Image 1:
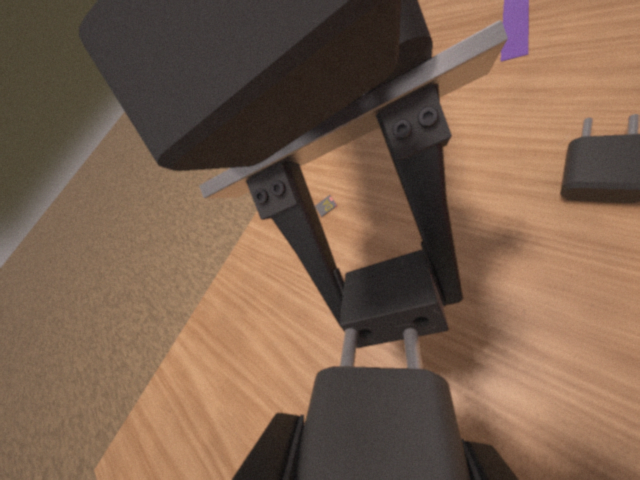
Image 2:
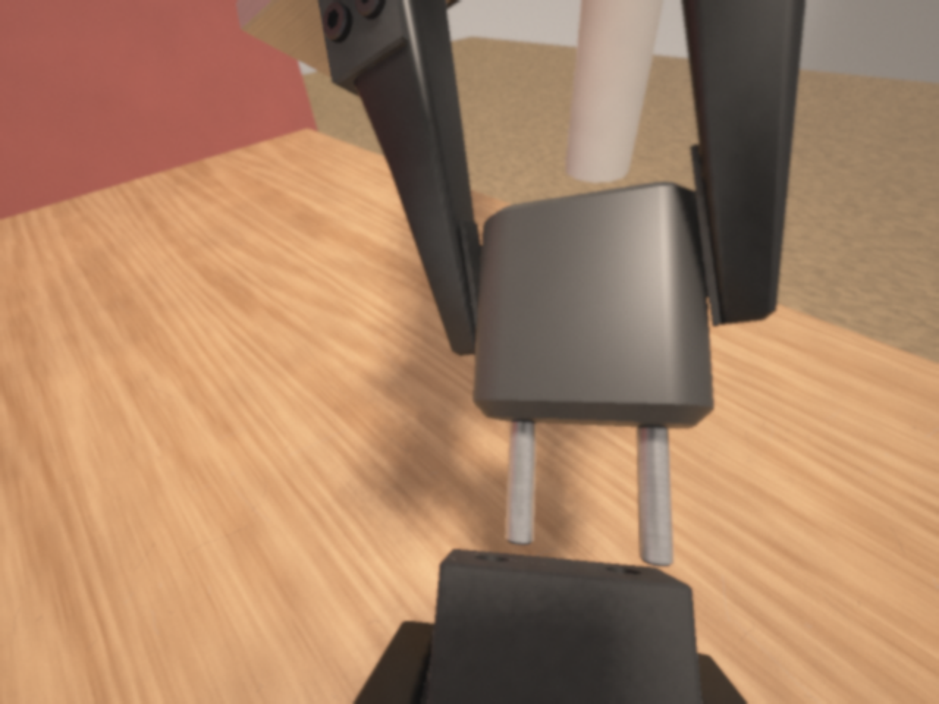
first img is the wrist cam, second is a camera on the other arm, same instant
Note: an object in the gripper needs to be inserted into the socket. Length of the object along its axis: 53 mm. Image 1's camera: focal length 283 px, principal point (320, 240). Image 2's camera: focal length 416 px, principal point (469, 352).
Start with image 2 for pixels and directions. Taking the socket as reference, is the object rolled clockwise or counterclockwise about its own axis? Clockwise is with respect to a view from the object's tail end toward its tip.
clockwise
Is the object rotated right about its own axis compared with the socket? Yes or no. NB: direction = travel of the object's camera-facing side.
no
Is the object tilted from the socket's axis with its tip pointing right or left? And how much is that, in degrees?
left, 1 deg
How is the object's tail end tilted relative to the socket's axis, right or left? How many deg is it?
right, 1 deg
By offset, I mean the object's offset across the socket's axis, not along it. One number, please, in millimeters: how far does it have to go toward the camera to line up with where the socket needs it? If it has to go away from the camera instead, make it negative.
-1.3 mm
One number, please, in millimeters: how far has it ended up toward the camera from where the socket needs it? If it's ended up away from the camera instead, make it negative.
+1.3 mm
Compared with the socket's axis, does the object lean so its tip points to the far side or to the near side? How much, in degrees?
far side, 6 deg
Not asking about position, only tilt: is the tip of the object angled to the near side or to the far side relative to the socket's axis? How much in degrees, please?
far side, 6 deg
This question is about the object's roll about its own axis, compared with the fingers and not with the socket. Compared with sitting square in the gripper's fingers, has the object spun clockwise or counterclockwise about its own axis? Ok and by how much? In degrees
counterclockwise, 11 deg
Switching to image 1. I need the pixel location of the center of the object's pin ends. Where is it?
(380, 332)
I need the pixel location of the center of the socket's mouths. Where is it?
(392, 328)
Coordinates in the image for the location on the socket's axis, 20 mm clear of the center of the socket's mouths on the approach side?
(397, 387)
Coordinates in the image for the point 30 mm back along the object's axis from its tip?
(379, 428)
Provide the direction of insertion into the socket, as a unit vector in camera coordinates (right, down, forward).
[0.15, -0.55, 0.82]
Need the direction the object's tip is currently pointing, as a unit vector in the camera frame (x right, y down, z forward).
[0.19, -0.47, 0.86]
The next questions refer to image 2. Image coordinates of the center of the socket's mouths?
(556, 564)
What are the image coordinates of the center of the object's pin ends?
(583, 552)
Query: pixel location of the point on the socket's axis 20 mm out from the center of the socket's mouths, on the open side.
(557, 427)
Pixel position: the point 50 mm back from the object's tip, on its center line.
(584, 232)
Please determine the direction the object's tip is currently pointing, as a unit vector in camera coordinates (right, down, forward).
[-0.06, 0.98, -0.21]
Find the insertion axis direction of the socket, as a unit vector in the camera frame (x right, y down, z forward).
[-0.07, 0.95, -0.30]
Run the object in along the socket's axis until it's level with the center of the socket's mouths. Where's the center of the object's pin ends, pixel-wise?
(583, 569)
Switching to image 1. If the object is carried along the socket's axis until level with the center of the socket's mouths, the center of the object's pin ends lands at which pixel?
(379, 326)
